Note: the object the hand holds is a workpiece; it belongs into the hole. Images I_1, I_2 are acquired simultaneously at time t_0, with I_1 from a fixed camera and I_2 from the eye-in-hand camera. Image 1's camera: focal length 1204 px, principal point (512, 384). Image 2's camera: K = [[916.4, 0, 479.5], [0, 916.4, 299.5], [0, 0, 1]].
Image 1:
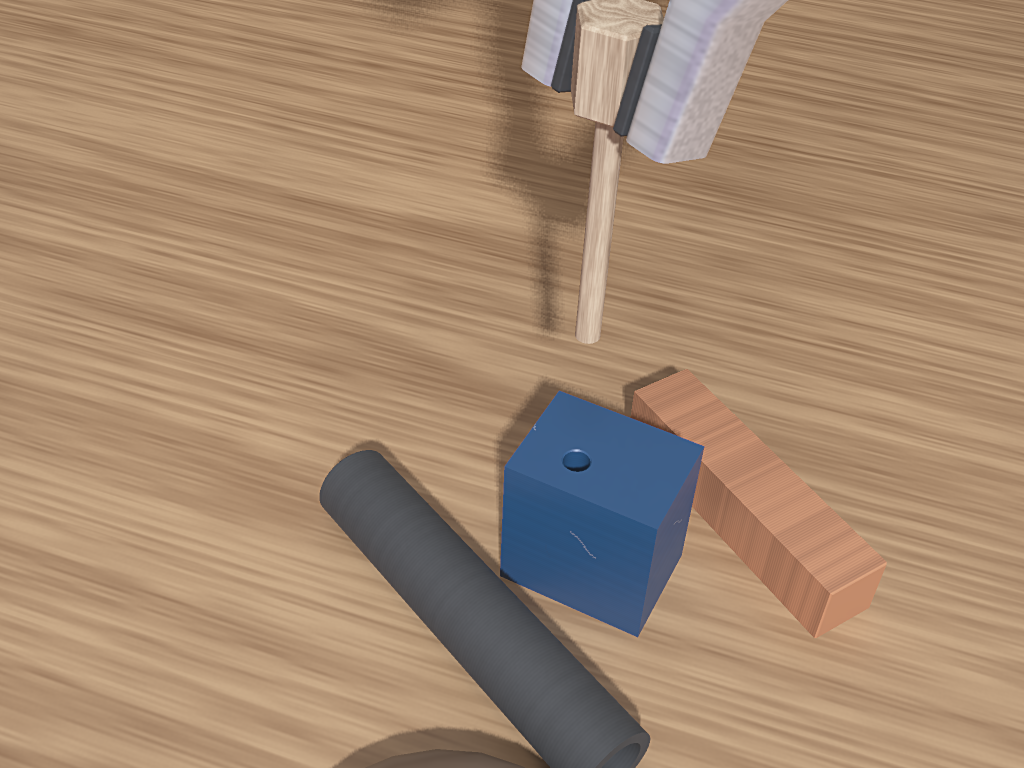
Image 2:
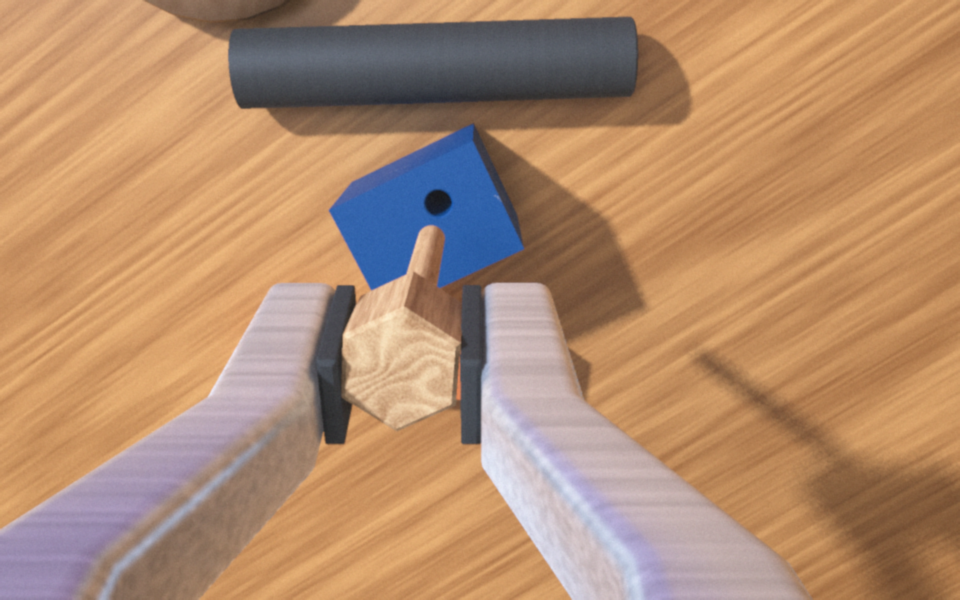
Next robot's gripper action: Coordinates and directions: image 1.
It's lined up and straight, so guide it straight in.
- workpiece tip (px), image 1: (587, 335)
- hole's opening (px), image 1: (576, 460)
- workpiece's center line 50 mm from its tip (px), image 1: (614, 80)
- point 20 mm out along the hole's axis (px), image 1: (584, 386)
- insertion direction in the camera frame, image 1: [-0.03, 0.72, 0.69]
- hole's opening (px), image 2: (438, 203)
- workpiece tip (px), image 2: (431, 238)
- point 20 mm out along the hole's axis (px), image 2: (433, 224)
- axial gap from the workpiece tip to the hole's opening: 32.4 mm
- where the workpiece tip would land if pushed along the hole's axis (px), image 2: (439, 202)
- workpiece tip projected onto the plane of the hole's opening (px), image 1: (575, 460)
